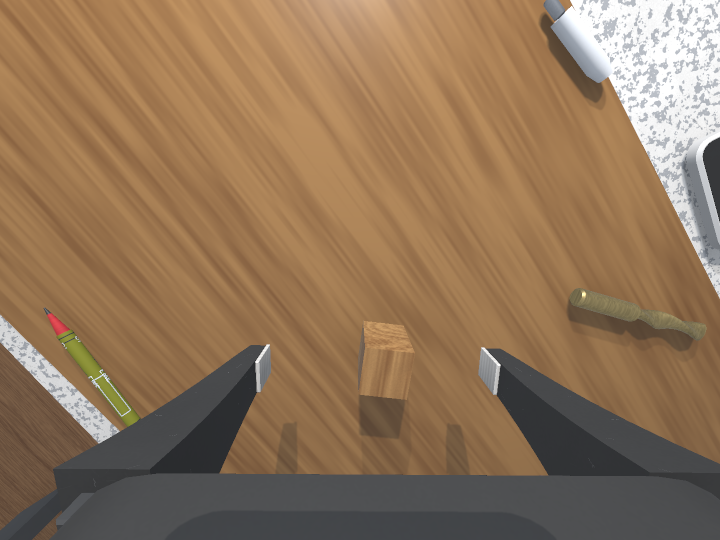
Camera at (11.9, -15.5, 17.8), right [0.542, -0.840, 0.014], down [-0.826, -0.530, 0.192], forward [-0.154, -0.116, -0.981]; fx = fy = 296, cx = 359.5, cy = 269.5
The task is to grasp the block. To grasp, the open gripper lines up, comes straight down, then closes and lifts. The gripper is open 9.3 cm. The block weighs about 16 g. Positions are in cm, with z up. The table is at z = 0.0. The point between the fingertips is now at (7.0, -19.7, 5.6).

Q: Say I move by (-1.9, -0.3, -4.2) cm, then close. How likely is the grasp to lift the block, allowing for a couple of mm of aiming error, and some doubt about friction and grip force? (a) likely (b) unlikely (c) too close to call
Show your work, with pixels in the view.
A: Open fingertips: (279, 352) and (435, 354)
Their height above the table: 1.4 cm
Way in: clear.
The fingers overlap it by 2.4 cm from their tips.
Width at the pads: 2.5 cm
Once gripped, the pads press on it head-on.
Weight: about 16 g
Center of mass: (383, 356), 0.1 cm horizontally from the middle of where it's gripped
The pads can hold that.
Answer: a

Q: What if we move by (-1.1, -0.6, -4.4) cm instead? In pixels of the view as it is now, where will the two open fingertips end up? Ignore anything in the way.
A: (291, 341) and (446, 343)

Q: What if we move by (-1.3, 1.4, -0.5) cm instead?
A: (233, 359) and (434, 361)

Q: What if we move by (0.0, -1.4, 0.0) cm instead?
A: (297, 373) and (503, 375)

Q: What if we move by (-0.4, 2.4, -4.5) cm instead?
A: (252, 305) and (411, 308)
